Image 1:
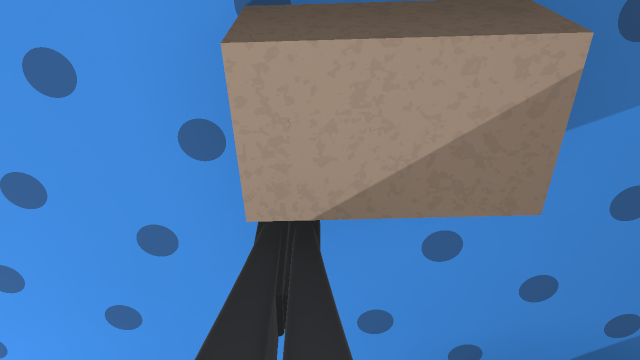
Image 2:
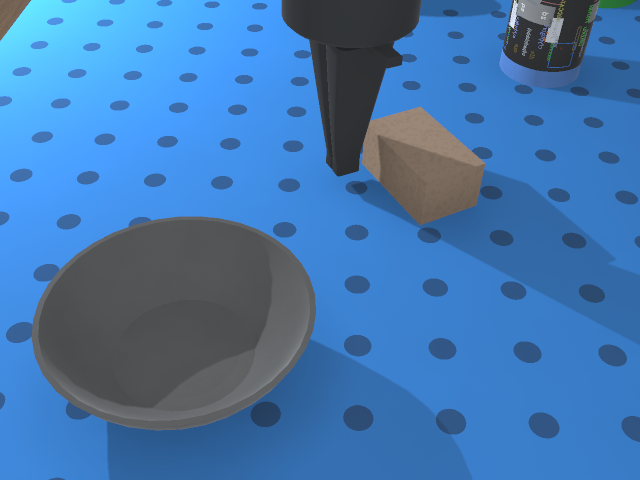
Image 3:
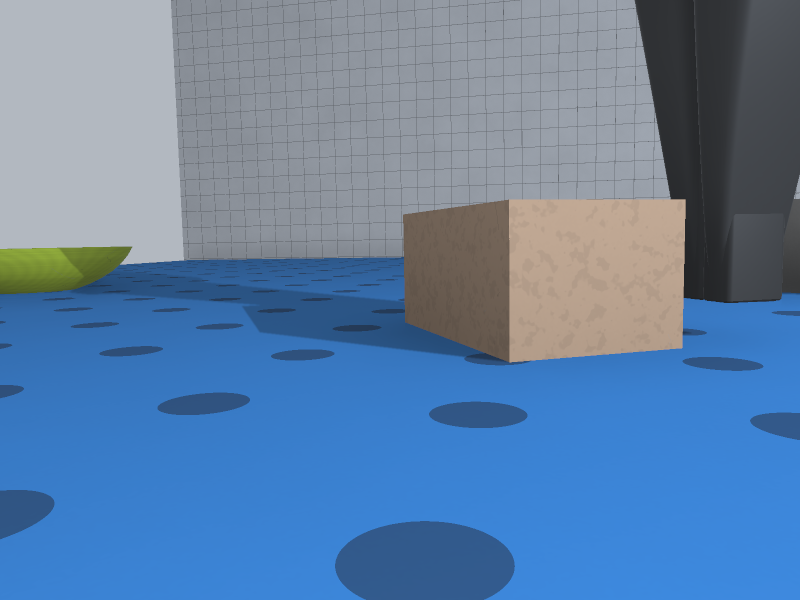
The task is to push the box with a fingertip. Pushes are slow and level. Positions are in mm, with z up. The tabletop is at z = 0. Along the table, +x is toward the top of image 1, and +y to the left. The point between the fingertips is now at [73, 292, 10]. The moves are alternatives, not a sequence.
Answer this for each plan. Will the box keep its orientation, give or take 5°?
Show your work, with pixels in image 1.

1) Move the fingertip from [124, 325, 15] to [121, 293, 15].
Center of mass: [388, 107]
Path: [153, 82] to [279, 94]
The line of the push goes through the center of mass.
That leaves almost no lever to turn it.
Answer: Yes

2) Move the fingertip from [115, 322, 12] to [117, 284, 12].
Center of mass: [388, 107]
Path: [175, 107] to [314, 103]
Looking along the push, its line passes 1 mm right of the center of mass.
That leaves almost no lever to turn it.
Answer: Yes

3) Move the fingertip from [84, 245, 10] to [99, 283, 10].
Center of mass: [388, 107]
Path: [439, 197] to [316, 155]
Looking along the push, its line passes 24 mm left of the center of mass.
Pushing on the left turns it clockwise.
Answer: No

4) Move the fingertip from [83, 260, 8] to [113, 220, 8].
Center of mass: [388, 107]
Path: [389, 197] to [539, 109]
Looking along the push, its line passes 30 mm right of the center of mass.
Pushing on the right turns it counterclockwise.
Answer: No

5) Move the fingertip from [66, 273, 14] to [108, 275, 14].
Center of mass: [388, 107]
Path: [346, 248] to [346, 136]
Looking along the push, its line passes 11 mm left of the center of mass.
Pushing on the left turns it clockwise.
Answer: No
